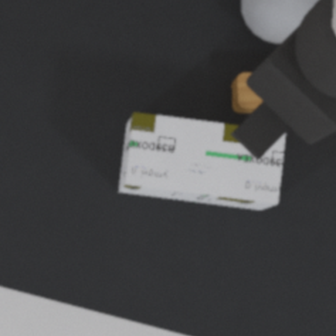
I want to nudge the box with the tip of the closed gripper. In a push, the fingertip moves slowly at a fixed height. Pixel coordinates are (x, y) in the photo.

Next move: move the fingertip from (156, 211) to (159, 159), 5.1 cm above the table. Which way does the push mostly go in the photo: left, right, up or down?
up

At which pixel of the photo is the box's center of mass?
(199, 162)

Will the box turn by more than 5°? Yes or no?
Yes
